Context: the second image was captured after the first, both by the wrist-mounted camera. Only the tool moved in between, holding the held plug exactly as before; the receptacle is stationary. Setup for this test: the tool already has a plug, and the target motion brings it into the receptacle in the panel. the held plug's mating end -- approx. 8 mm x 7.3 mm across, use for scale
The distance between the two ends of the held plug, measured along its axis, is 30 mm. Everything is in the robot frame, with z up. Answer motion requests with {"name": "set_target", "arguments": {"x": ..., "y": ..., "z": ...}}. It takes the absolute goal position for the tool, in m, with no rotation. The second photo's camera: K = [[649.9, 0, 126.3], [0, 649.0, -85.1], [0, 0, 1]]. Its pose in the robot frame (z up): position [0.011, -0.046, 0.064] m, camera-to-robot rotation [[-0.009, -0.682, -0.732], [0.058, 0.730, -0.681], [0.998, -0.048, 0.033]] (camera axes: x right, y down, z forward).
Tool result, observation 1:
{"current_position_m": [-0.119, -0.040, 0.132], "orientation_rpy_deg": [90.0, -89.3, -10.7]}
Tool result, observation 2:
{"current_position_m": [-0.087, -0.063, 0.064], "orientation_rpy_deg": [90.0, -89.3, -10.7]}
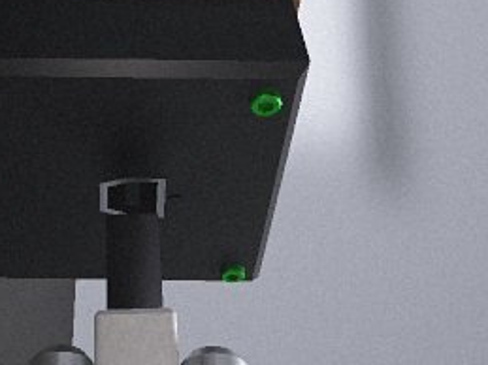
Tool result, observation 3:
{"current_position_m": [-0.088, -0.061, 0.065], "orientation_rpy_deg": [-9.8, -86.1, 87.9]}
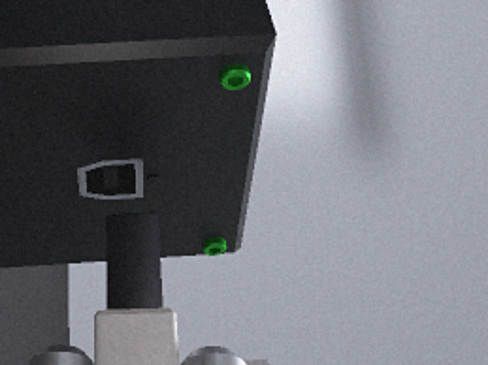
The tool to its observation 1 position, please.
{"name": "set_target", "arguments": {"x": -0.119, "y": -0.040, "z": 0.132}}
